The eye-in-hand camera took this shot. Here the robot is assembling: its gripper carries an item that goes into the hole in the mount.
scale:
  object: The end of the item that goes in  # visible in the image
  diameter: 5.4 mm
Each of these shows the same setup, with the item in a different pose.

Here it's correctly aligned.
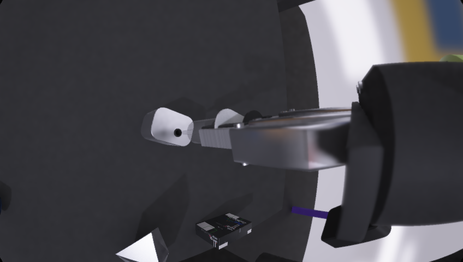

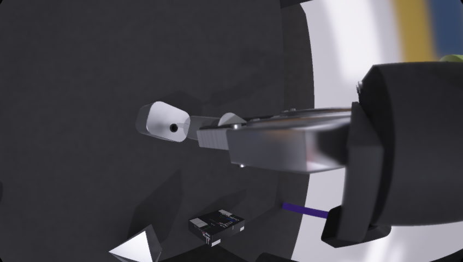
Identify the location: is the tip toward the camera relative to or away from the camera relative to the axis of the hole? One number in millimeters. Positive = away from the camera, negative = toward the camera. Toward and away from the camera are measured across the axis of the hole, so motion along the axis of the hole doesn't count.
-0.9
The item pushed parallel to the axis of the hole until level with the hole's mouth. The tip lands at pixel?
[173, 124]

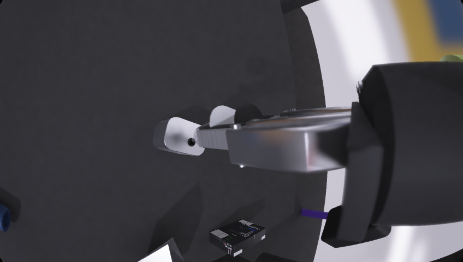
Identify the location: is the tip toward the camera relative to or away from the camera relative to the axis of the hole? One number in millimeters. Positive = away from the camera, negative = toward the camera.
1.0
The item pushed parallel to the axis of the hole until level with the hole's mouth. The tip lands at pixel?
[192, 139]

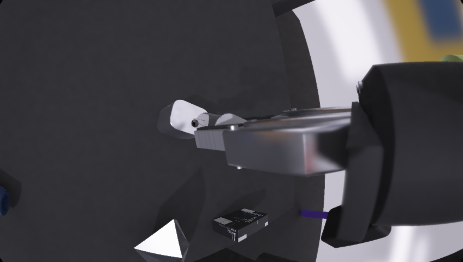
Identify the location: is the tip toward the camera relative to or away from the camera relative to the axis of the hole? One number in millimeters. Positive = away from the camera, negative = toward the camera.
-7.5
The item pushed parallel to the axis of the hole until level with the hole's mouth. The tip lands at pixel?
[189, 121]

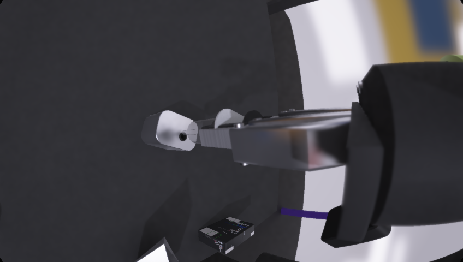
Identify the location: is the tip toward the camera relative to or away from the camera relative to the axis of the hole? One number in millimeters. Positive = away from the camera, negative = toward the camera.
-0.9
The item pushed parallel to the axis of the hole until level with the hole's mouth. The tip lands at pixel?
[182, 132]

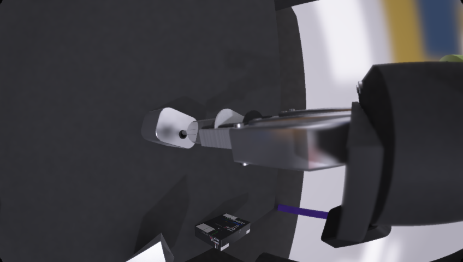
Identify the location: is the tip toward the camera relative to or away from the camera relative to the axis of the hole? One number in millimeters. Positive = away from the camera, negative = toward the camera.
-0.3
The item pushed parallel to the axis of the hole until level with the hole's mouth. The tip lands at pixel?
[183, 132]

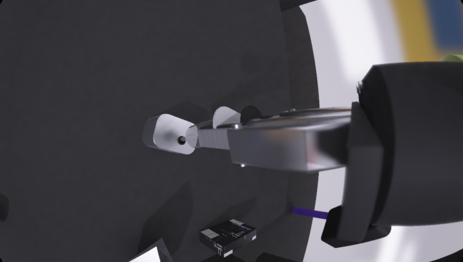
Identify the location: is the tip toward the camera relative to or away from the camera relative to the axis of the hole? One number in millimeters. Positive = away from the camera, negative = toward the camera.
-0.5
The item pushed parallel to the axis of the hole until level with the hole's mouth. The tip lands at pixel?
[181, 139]
